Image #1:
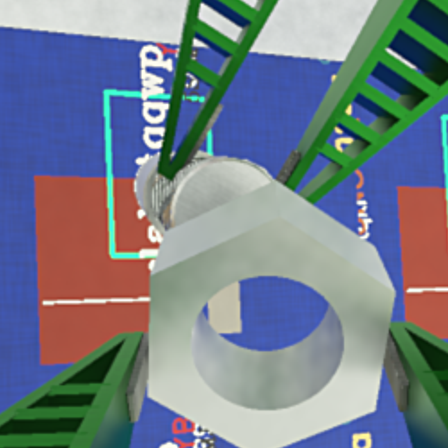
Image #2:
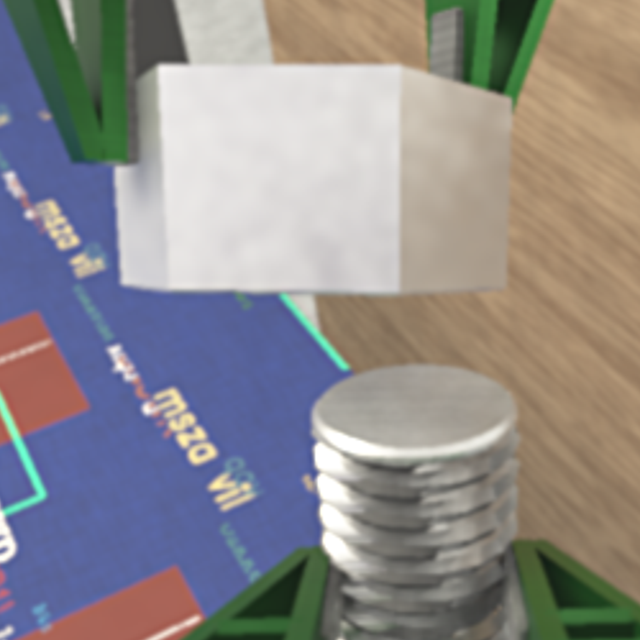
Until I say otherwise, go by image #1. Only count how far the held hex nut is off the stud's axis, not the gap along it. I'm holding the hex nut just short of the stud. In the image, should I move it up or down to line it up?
up

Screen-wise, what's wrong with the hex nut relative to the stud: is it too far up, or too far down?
It's too far down on the screen.

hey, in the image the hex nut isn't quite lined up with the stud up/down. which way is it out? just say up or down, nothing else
down

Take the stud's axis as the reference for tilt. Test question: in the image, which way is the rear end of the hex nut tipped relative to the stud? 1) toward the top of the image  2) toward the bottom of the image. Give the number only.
2

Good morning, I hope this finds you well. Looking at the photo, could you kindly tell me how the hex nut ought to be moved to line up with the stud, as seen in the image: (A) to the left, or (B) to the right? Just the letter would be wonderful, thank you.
A

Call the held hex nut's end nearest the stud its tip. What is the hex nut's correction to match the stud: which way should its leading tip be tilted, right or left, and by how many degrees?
Left, 10.7 degrees
